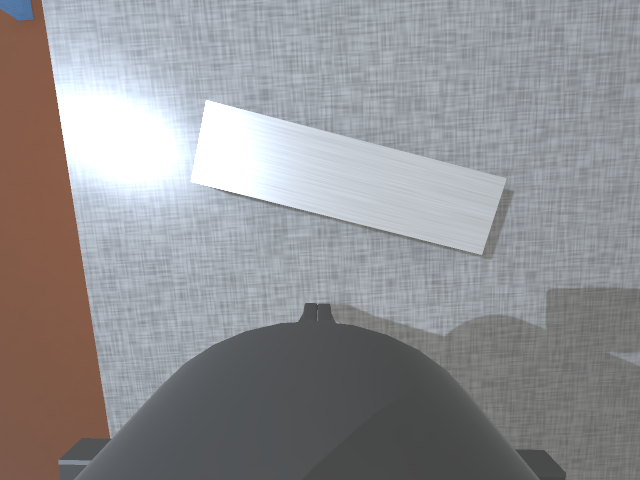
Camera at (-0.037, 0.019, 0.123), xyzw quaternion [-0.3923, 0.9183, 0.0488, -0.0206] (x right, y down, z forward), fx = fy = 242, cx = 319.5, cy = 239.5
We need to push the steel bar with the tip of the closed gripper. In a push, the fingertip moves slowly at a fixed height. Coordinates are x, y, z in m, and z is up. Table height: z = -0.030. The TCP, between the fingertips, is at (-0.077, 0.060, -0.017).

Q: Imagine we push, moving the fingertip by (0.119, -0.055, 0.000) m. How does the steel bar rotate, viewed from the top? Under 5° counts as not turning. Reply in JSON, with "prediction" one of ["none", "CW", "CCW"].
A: {"prediction": "CW"}
